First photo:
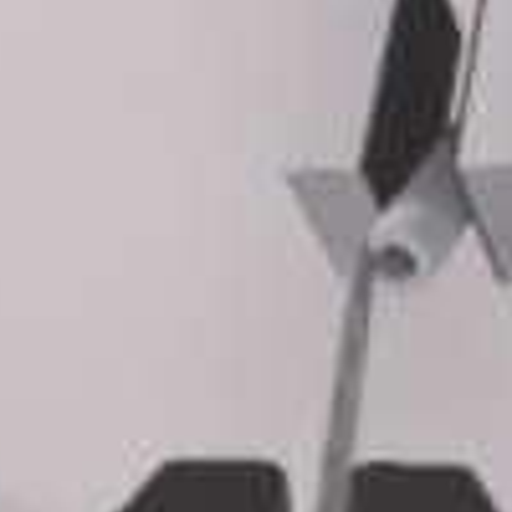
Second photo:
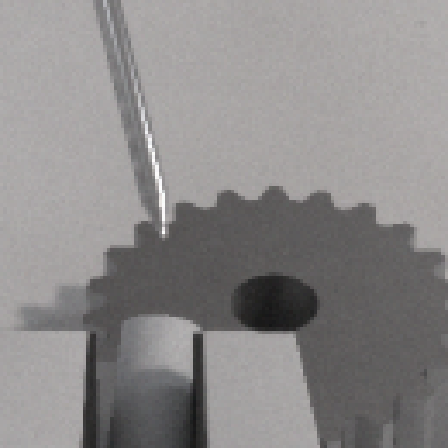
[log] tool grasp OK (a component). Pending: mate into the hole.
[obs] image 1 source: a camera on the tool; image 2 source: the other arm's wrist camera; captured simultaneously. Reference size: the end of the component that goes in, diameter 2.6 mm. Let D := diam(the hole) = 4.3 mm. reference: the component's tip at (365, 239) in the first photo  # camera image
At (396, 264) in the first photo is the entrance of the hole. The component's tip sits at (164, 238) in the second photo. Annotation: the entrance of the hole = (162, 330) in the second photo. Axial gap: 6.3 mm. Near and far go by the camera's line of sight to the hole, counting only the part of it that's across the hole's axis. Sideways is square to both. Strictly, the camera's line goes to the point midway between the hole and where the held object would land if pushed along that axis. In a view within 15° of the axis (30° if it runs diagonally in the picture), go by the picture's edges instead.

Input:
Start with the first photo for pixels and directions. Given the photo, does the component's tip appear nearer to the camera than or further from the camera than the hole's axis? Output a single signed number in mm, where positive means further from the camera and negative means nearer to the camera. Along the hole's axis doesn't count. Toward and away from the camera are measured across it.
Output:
-5.2
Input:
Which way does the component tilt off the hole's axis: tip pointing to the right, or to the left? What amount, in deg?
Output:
16 degrees left
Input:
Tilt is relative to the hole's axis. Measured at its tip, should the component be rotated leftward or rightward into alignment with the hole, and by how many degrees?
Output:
Rightward, 16°
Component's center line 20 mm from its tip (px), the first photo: (347, 379)
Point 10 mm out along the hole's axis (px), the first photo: (356, 322)
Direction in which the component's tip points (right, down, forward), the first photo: [0.04, -0.36, 0.93]
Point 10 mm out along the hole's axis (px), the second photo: (172, 230)
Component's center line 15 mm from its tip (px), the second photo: (130, 99)
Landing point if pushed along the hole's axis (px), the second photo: (157, 304)
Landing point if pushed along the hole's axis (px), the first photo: (390, 205)
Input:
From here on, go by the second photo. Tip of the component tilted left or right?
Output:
Right
